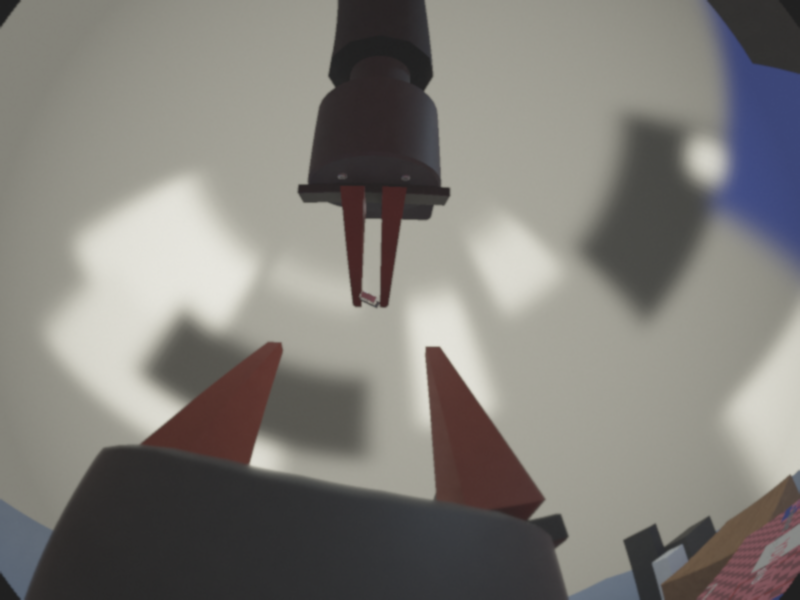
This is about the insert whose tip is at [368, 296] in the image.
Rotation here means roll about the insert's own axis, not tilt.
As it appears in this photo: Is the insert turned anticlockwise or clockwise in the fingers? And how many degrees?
24 deg clockwise

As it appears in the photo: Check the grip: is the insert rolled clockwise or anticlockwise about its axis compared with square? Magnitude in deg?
24 deg clockwise
